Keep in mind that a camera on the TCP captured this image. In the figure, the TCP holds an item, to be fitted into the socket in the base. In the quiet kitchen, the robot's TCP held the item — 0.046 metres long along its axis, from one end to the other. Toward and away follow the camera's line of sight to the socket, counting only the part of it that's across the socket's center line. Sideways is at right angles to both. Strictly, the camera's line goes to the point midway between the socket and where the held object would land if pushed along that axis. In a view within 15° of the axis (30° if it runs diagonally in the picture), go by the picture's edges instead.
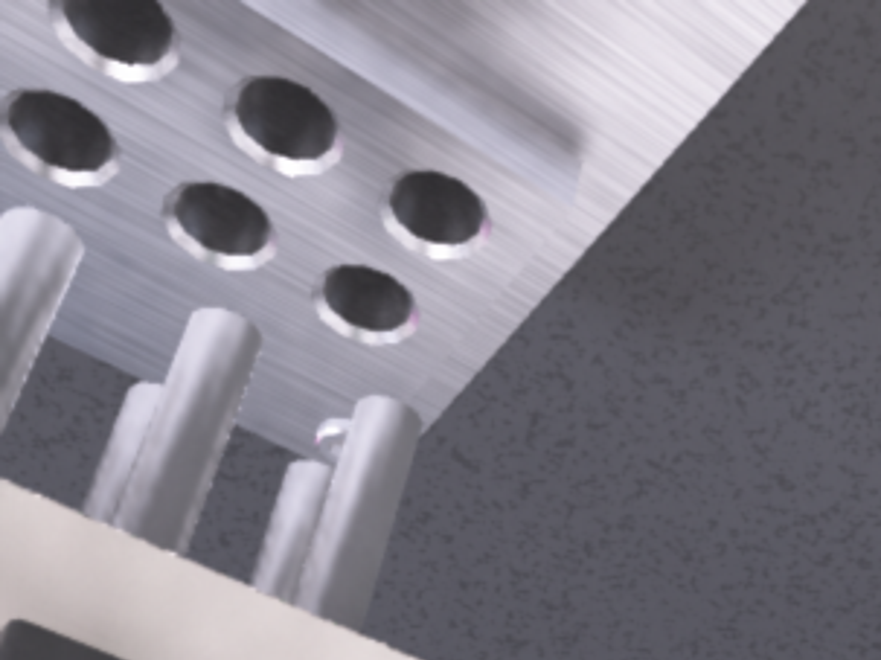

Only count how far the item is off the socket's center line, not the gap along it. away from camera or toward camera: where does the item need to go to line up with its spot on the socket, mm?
toward camera, 3 mm
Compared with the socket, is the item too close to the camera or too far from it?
Too far
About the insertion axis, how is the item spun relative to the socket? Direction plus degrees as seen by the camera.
CW 2°
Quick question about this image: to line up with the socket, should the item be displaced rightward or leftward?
It should be displaced leftward.
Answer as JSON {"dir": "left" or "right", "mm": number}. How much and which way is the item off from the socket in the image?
{"dir": "right", "mm": 1}
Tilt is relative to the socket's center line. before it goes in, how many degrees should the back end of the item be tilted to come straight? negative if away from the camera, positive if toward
+8°
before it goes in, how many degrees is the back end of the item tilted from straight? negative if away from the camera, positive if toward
-8°
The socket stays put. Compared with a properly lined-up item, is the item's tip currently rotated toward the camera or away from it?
The tip is rotated 8° toward the camera.
